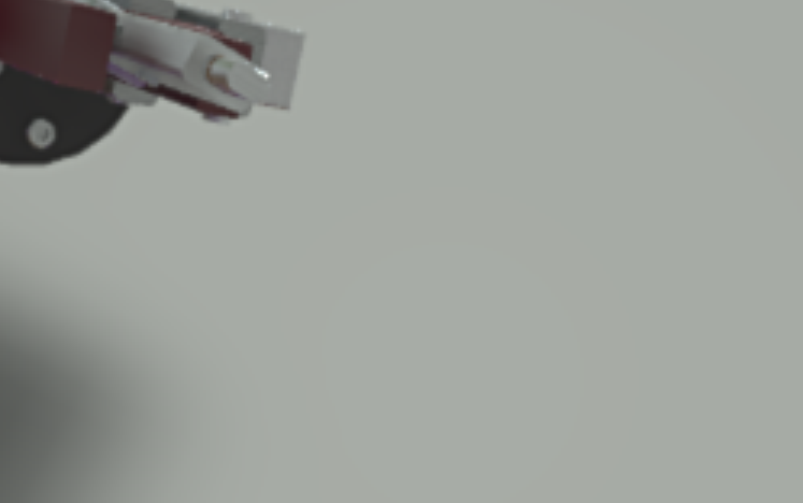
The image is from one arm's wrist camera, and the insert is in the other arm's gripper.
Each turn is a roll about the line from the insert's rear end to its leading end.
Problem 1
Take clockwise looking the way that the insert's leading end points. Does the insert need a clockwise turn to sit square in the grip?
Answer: Yes

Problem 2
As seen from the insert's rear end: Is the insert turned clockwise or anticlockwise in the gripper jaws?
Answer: Anticlockwise

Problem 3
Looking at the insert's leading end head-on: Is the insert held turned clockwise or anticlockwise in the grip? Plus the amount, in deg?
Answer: 18° clockwise
